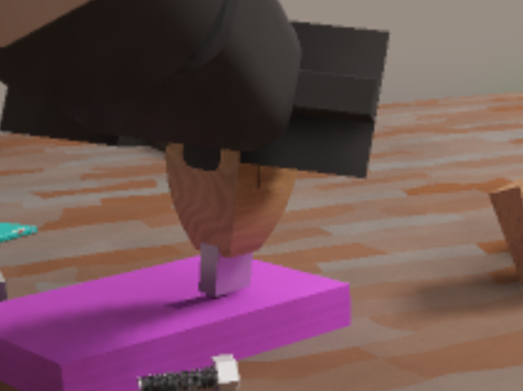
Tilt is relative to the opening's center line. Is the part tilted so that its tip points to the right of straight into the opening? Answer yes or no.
no
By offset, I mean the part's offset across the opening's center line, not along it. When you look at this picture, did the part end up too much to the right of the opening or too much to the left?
right
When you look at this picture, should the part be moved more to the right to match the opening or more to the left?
left
